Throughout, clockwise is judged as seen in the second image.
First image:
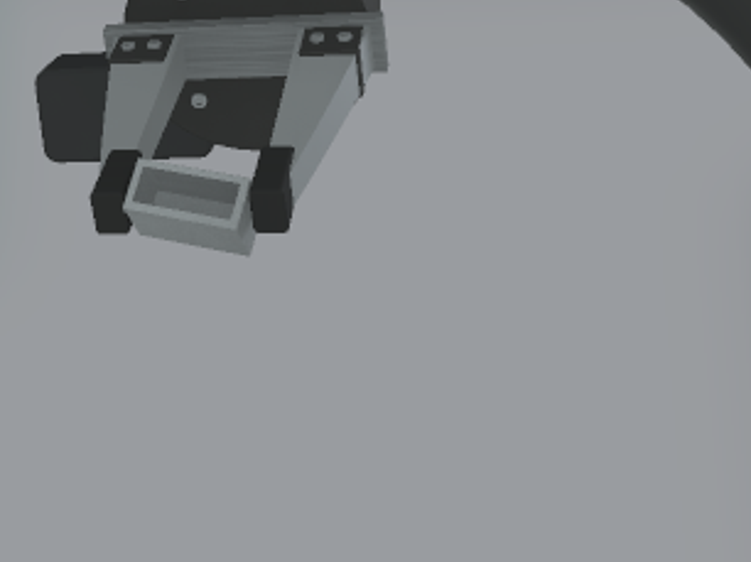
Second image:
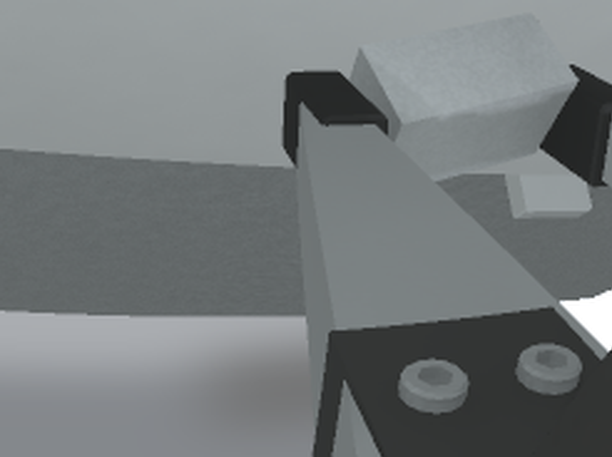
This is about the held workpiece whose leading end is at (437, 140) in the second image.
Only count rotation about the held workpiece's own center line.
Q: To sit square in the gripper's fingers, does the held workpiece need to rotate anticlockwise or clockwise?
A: clockwise
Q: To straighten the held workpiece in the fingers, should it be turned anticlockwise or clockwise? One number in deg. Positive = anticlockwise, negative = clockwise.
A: -12
